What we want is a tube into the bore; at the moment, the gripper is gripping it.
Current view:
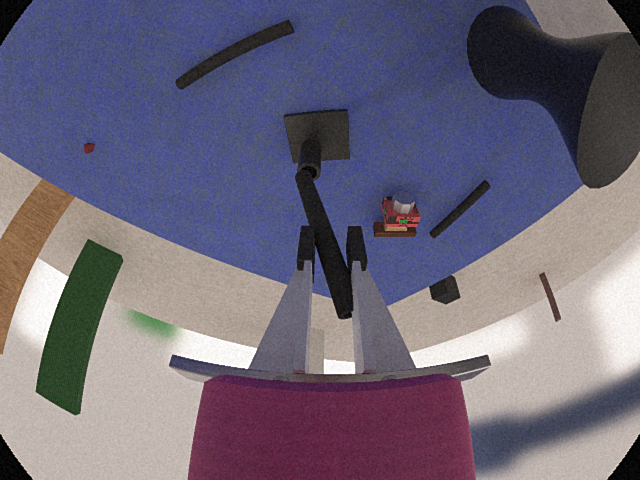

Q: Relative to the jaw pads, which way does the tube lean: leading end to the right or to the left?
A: left
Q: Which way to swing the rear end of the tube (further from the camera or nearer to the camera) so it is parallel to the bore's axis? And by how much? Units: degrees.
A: further, 3 degrees
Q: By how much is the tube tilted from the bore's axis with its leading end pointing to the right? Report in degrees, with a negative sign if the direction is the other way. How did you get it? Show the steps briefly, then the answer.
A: Leading end at (302, 176)
50 mm back along its center line: (318, 220)
If it were straight, that would be at (297, 222)
The difference has a component of 20.7 px to the right
At about 1.55 px/mm, that's 20.7 / 1.55 = 13.4 mm
Its rear end leans asin(13.4 / 50) = 16° that way, so its leading end points to the left
So: -16
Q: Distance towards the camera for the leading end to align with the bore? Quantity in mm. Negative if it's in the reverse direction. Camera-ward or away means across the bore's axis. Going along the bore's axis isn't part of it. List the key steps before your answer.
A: Leading end at (302, 176), bore at (308, 172)
Gap along the axis ≈ 13.0 mm
Pushed straight in, it lands at (304, 167)
Its miss has a component of 4.6 px nearer to the camera
Scale that way ≈ 0.96 px/mm
Offset = 4.6 / 0.96 = 4.8 mm
So: -4.8
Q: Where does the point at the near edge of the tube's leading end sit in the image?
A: (303, 169)
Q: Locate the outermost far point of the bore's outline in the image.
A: (307, 179)
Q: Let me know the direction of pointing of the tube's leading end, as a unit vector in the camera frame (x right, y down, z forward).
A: [-0.25, -0.75, 0.61]
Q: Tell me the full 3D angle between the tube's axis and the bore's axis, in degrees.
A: 16 degrees
